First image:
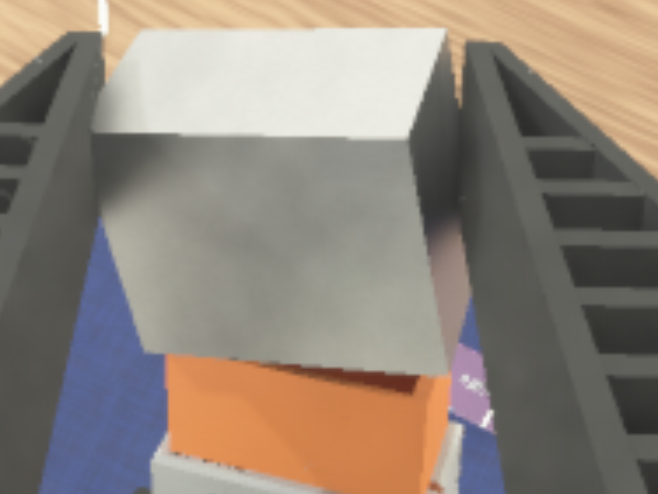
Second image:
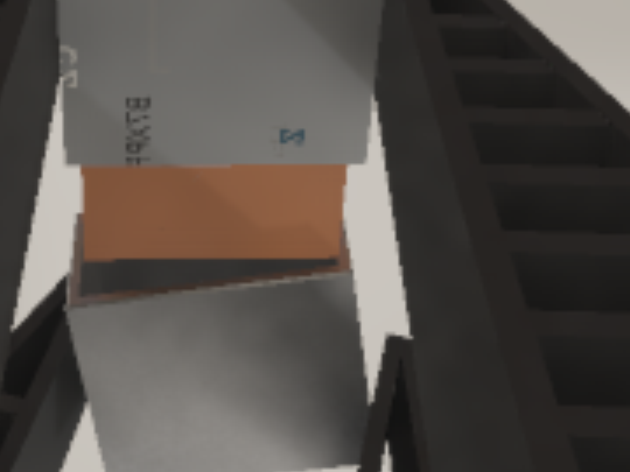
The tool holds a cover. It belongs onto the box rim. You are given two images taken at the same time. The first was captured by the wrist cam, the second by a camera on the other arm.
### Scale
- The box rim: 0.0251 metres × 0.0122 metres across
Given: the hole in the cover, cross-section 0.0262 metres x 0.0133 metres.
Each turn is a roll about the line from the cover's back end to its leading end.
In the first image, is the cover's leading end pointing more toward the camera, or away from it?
away
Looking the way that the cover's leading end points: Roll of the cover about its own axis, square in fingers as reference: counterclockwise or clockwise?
clockwise
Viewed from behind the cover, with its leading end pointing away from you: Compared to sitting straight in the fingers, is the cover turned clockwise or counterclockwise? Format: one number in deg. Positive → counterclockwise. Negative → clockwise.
-16
